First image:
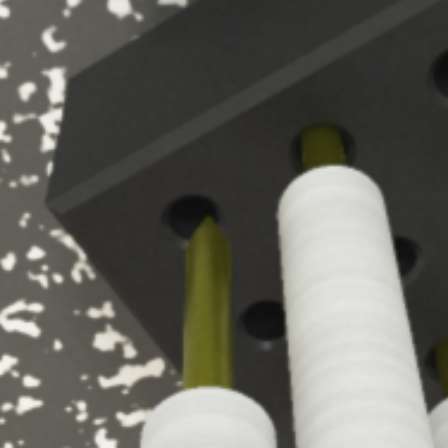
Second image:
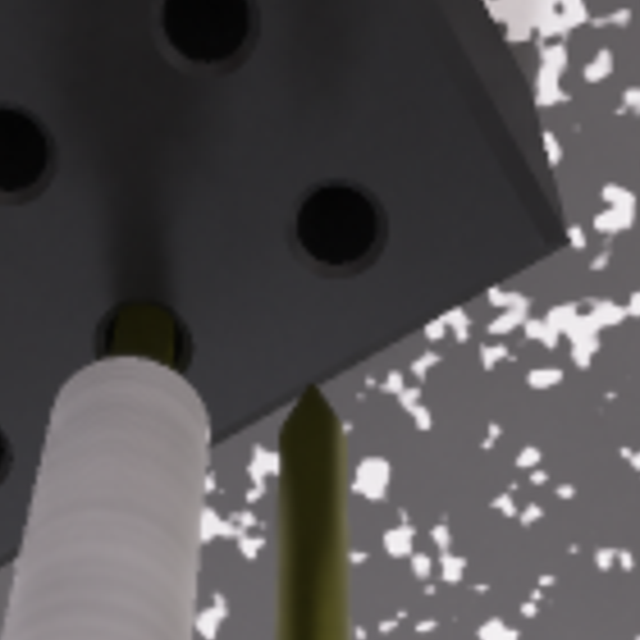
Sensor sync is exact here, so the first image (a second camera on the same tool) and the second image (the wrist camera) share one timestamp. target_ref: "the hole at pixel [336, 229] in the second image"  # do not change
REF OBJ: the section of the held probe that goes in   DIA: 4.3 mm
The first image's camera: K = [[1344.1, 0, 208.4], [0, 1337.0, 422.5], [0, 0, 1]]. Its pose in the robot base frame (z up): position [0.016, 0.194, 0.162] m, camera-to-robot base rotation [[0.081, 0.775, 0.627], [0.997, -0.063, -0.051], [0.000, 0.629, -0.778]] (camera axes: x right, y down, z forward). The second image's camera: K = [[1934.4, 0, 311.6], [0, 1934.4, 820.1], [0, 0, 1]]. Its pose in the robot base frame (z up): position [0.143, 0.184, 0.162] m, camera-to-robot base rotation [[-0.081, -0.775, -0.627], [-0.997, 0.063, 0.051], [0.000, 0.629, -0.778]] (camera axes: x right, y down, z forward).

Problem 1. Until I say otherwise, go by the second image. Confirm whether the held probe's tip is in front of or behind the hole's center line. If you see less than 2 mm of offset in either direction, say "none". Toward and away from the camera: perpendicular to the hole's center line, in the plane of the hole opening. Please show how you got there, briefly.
The second image: leading end at (312, 387), hole at (336, 229)
The first image: leading end at (208, 219), hole at (193, 222)
Let g be the gap along the axis, d the offset away from the second image's camera, and s the offset to the right in the second image
s ≈ -1.8 mm
In the second image it looks 10.0 mm out along the axis: 0.37 g + 0.93 d + 0.02 s = 10.0
In the first image it looks -0.4 mm out along the axis: 0.51 g - 0.86 d + 0.03 s = -0.4
Solving: g = 10.5 mm, d = 6.6 mm
Answer: behind
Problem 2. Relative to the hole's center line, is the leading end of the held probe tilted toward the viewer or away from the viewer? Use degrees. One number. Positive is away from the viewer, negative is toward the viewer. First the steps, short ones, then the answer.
If it were straight, the held probe would be seen about 26° from end-on
It's seen about 29° from end-on
Its tail end leans 29 - 26 = 3° away from the viewer, so its leading end points toward the viewer
Answer: -3
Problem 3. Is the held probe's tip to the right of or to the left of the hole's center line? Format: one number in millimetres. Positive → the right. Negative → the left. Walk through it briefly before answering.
Leading end at (312, 387), hole at (336, 229)
Gap along the axis ≈ 10.5 mm
Pushed straight in, it lands at (312, 319)
Its miss has a component of 25.3 px to the left
Scale that way ≈ 14.38 px/mm
Offset = 25.3 / 14.38 = 1.8 mm
Answer: -1.8
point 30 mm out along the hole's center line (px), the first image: (190, 388)
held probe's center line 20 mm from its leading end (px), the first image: (208, 323)
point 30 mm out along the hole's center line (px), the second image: (342, 437)
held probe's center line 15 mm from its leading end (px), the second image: (312, 511)
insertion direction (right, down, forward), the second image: [0.00, -0.63, 0.78]
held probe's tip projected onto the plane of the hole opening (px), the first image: (208, 169)
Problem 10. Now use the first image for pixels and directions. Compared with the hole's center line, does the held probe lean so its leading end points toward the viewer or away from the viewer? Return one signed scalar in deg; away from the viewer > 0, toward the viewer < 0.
+3
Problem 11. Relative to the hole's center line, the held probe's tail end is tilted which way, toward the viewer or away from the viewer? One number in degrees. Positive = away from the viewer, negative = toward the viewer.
-3
